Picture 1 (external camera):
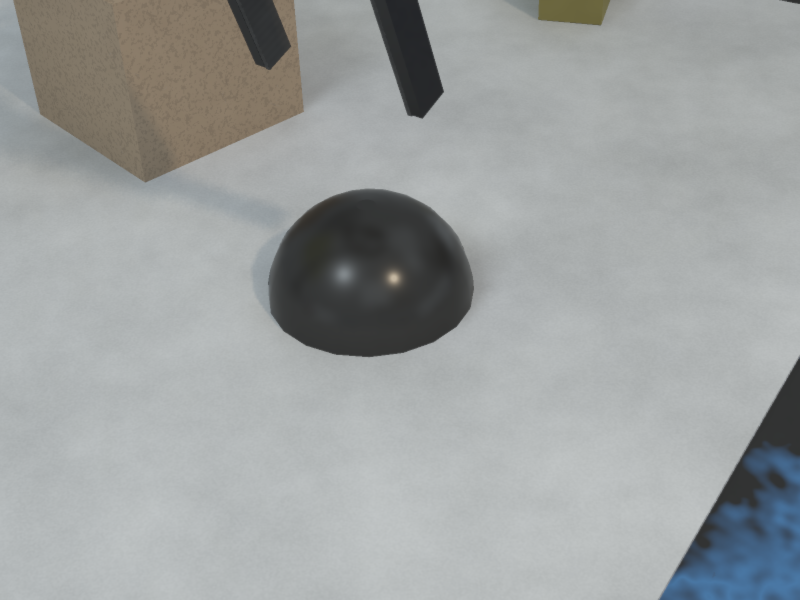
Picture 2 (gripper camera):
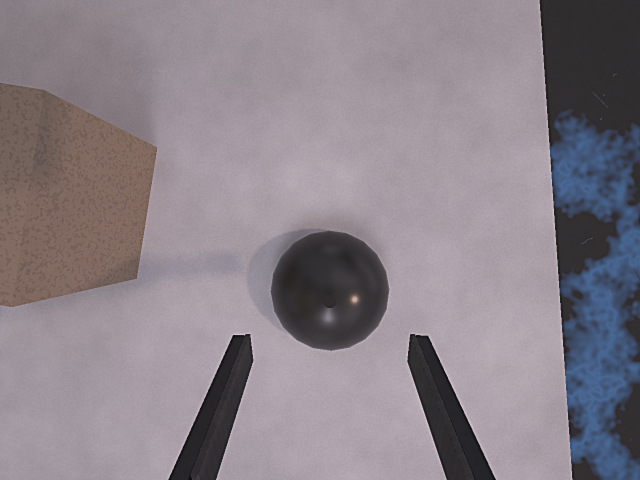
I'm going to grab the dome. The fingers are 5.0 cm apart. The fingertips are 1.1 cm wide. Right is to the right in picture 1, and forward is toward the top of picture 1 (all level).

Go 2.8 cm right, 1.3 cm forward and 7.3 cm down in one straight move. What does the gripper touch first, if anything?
The dome
